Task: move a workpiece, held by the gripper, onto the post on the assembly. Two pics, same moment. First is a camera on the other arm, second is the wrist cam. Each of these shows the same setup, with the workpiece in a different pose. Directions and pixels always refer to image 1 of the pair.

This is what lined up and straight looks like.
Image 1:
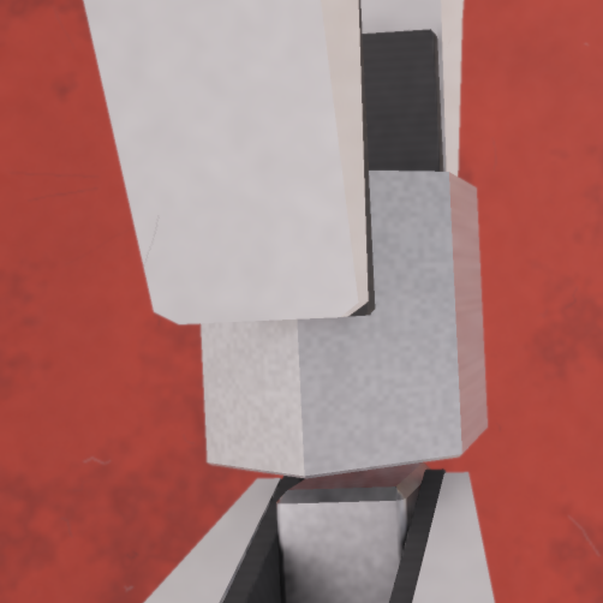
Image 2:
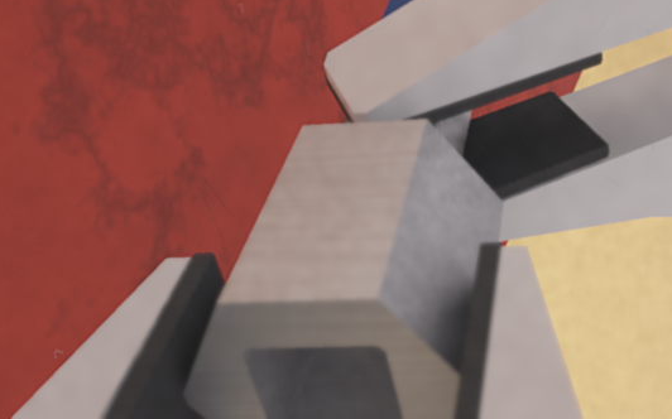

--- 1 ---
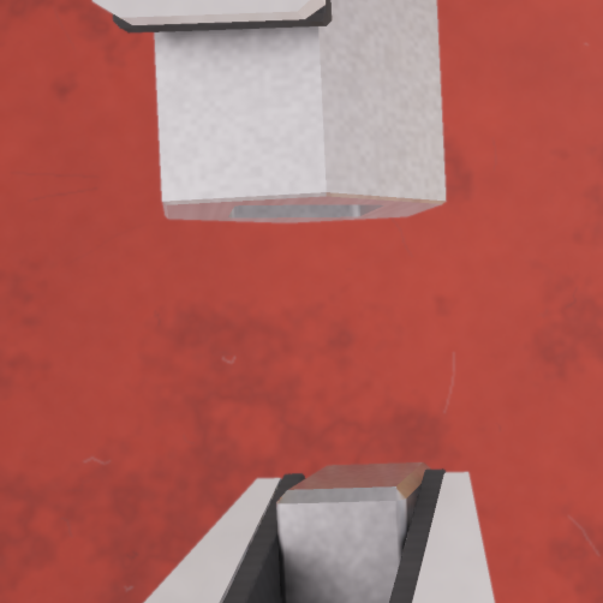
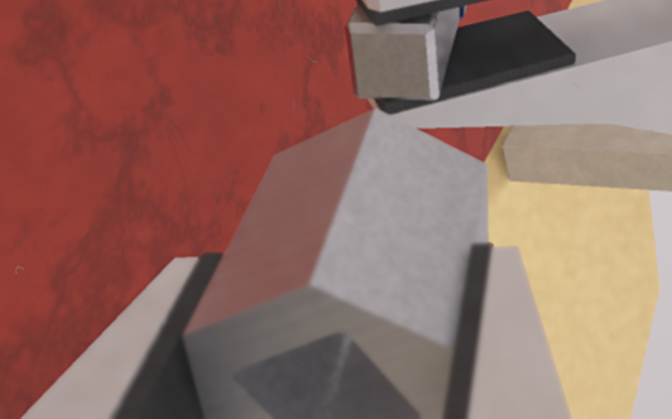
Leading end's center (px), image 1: (303, 211)
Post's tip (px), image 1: (359, 475)

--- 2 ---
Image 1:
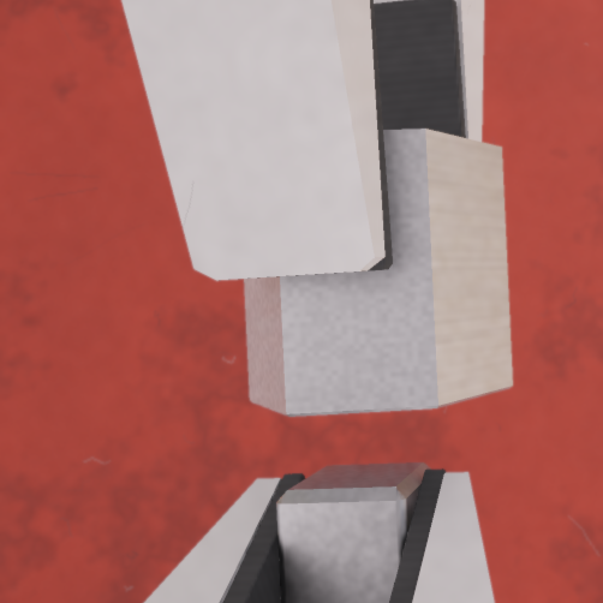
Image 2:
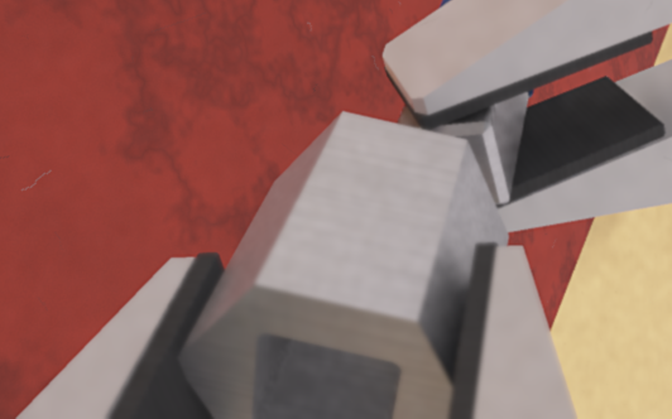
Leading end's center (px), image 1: (382, 395)
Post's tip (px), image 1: (359, 475)

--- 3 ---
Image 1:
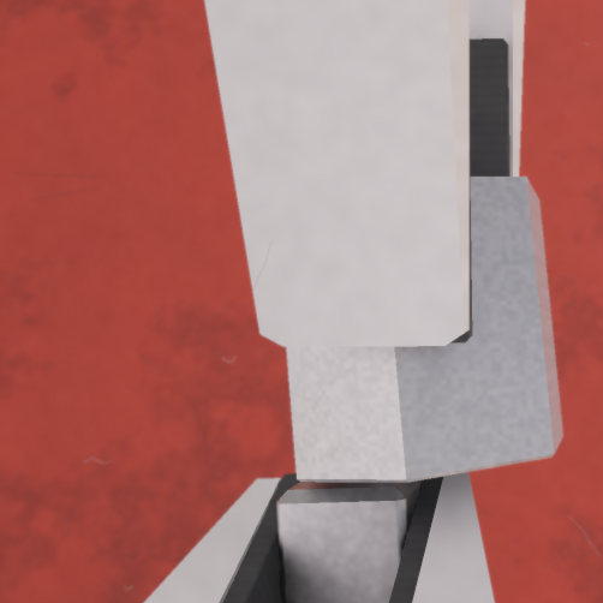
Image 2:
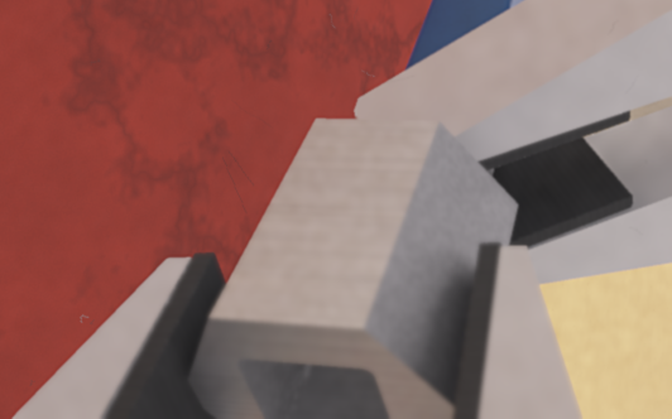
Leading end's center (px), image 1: (440, 458)
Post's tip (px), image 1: (359, 475)

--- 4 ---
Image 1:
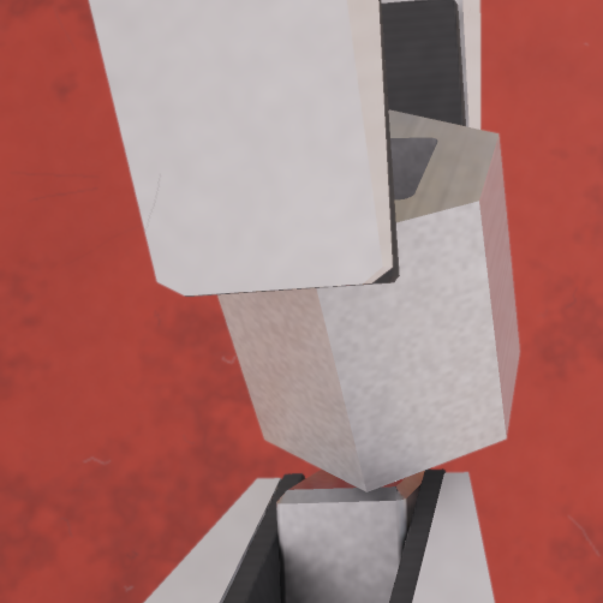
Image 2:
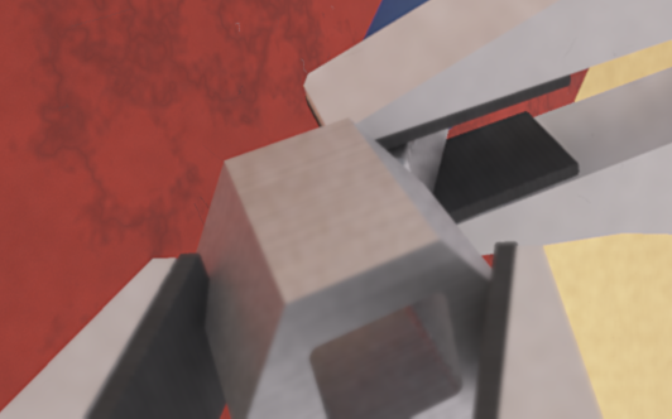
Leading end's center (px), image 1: (400, 395)
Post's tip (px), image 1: (359, 475)
